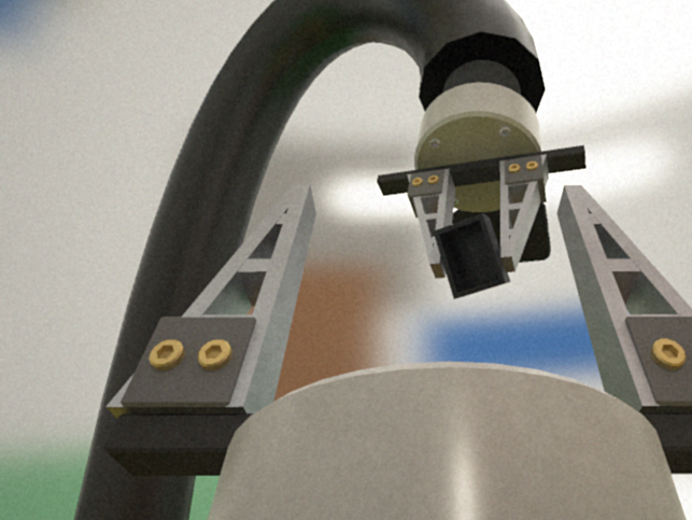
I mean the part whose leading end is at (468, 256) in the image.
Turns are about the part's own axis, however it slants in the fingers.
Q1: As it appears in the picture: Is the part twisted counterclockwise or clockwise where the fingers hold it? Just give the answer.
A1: Counterclockwise
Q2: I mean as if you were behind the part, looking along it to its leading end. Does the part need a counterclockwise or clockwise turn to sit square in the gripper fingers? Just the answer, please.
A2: Counterclockwise
